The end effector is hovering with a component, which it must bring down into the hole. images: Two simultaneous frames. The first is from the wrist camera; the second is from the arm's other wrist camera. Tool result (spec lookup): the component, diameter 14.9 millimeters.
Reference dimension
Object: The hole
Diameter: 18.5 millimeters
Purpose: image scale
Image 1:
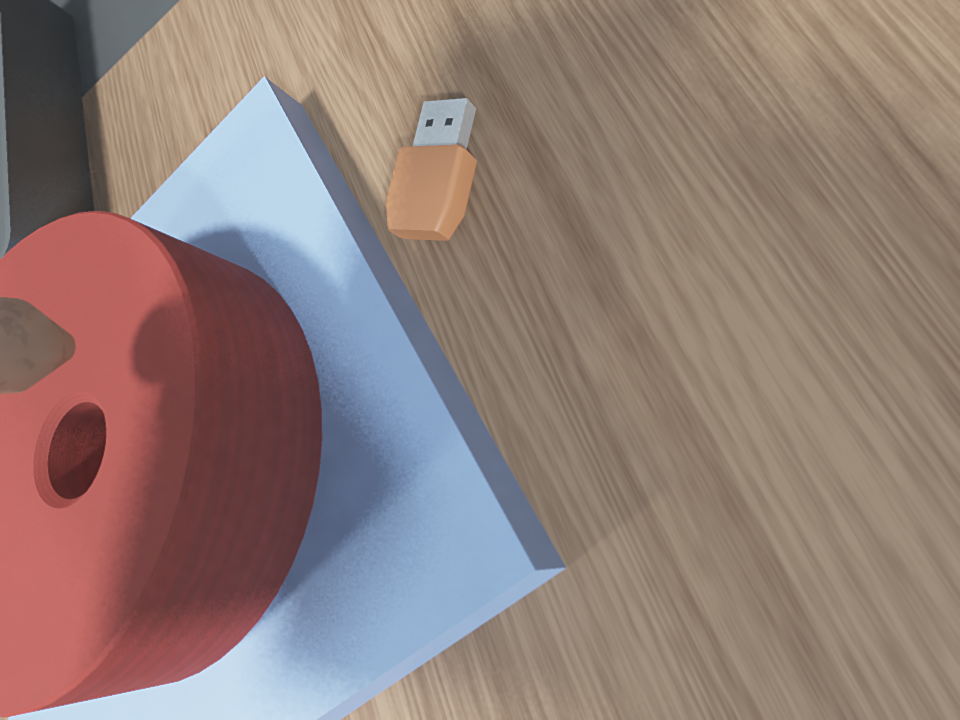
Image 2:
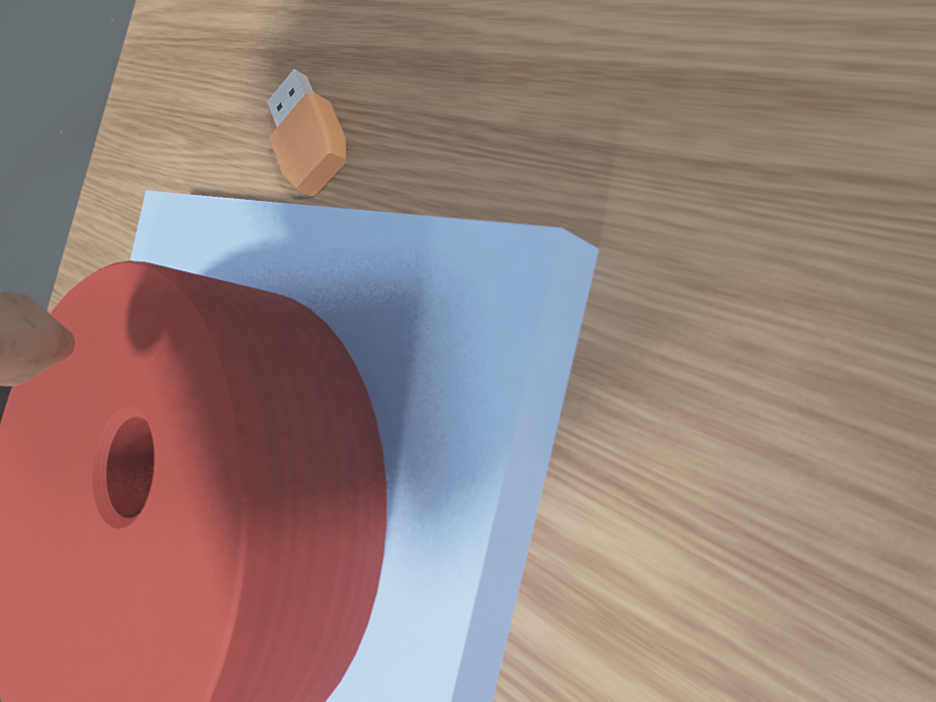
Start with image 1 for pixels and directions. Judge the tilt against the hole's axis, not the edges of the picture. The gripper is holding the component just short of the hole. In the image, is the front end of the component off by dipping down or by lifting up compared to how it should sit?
up
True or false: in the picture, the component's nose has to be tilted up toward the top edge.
False
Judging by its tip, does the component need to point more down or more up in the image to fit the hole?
down
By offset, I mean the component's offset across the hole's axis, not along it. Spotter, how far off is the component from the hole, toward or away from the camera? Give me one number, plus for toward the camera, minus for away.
+11.4 mm
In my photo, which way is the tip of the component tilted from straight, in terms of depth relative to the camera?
Away from the camera
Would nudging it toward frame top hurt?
Yes
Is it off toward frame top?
Yes
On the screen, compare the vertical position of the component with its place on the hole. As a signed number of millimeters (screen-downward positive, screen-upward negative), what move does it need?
+17.5 mm
